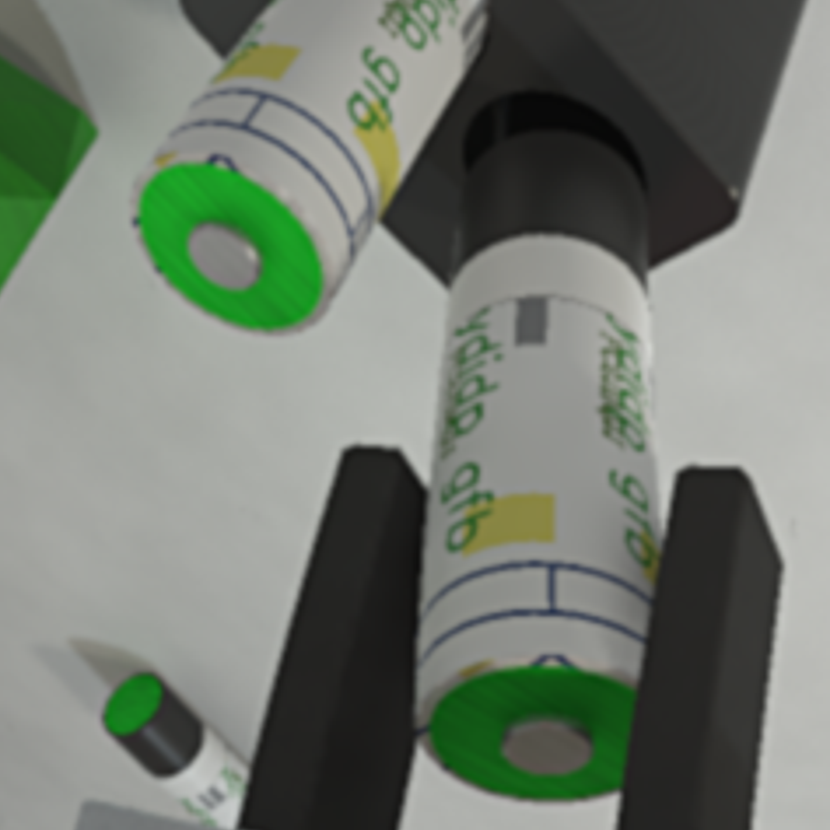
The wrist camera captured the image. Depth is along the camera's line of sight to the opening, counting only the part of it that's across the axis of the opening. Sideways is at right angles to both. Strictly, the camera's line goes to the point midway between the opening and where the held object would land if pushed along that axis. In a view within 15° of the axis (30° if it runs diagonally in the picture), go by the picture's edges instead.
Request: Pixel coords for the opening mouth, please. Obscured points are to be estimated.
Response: (553, 171)
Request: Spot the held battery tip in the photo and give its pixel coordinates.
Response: (552, 207)
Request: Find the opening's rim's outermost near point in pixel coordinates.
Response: (585, 102)
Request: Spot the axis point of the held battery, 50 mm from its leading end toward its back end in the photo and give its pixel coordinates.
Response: (544, 548)
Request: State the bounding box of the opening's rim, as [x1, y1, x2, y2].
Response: [462, 90, 646, 247]
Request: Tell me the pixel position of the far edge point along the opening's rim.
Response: (524, 235)
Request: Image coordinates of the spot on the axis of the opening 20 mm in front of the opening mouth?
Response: (499, 288)
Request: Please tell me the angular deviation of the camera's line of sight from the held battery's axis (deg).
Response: 36°
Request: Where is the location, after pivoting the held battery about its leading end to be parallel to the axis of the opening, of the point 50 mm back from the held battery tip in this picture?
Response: (405, 557)
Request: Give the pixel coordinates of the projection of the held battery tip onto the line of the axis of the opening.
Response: (541, 196)
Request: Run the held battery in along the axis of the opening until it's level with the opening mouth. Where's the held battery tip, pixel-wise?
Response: (563, 182)
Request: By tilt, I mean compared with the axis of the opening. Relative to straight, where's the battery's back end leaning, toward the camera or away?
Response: It's leaning toward the camera.
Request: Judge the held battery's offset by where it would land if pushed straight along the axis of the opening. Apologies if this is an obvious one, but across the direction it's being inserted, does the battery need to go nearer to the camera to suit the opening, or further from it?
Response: nearer
